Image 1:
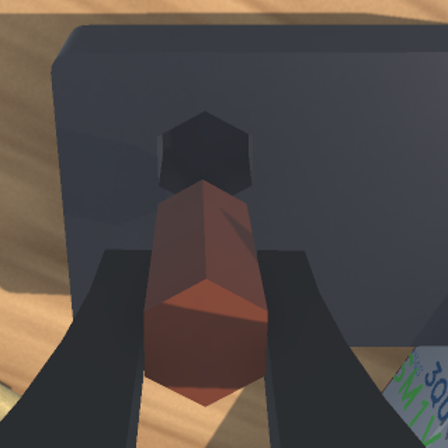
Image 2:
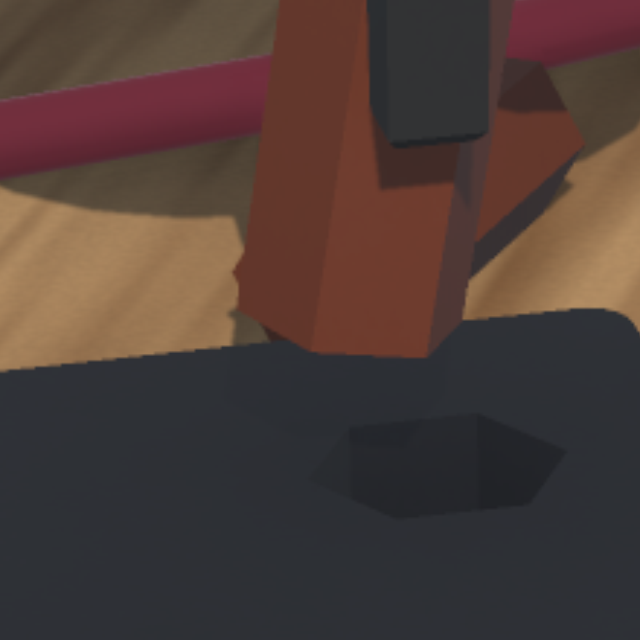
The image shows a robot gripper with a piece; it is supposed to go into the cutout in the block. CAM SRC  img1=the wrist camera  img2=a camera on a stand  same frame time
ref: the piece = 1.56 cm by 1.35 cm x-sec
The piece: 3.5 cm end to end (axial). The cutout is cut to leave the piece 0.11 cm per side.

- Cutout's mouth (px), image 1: (205, 161)
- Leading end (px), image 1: (202, 227)
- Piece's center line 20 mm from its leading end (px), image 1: (203, 283)
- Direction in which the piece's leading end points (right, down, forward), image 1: [-0.04, -0.23, 0.97]
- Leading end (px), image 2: (349, 315)
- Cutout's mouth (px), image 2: (437, 465)
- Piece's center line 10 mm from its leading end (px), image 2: (370, 176)
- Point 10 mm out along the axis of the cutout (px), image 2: (434, 329)
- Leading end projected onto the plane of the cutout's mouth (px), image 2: (353, 471)
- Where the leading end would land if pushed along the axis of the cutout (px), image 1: (202, 192)
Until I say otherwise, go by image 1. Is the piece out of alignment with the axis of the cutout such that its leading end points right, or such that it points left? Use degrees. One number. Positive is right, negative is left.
-1
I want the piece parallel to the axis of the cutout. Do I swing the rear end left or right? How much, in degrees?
1° left
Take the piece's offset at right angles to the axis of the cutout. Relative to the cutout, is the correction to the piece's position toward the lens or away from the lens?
Toward the lens
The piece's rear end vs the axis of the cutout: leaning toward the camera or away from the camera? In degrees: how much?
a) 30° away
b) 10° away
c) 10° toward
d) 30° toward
c
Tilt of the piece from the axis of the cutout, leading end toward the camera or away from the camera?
Away
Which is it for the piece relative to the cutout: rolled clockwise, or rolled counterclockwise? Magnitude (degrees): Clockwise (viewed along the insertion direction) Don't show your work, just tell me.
1° clockwise
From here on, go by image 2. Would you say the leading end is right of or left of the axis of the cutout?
Left
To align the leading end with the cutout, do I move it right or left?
Right
